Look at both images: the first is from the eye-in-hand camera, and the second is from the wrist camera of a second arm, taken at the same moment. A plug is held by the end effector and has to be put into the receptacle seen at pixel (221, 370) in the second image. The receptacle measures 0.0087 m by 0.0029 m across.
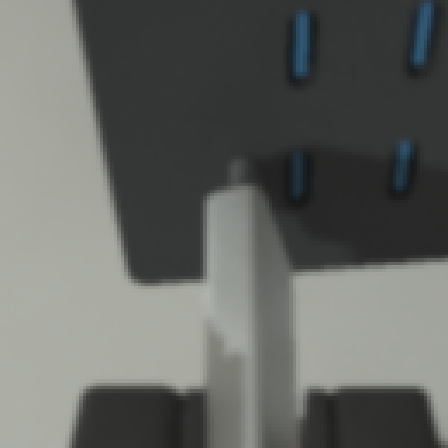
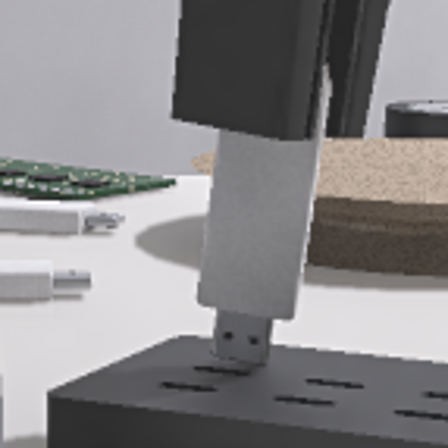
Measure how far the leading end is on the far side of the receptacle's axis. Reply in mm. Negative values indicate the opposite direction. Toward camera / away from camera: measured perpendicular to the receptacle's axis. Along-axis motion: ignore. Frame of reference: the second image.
4
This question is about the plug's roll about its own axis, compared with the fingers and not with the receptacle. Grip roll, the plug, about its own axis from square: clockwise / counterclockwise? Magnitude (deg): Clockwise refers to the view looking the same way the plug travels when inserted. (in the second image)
counterclockwise, 17°
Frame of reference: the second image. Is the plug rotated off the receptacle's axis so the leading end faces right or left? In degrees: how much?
left, 8°
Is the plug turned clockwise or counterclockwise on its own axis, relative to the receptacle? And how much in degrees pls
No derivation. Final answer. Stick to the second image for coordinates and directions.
counterclockwise, 15°
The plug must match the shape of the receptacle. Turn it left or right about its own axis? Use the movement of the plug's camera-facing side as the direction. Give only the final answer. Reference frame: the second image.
left
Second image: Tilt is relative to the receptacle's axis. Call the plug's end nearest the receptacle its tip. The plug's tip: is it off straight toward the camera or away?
Toward, by 2°.
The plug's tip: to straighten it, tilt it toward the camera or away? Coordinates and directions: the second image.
Away, by 2°.
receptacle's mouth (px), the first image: [298, 181]
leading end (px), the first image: [251, 186]
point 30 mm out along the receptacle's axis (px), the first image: [331, 432]
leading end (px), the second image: [238, 360]
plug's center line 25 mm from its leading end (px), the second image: [264, 181]
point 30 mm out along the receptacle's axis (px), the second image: [222, 150]
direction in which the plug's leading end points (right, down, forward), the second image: [-0.16, 0.94, 0.31]
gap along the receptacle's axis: 1 mm
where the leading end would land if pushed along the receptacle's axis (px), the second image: [238, 364]
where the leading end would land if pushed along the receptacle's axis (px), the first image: [251, 182]
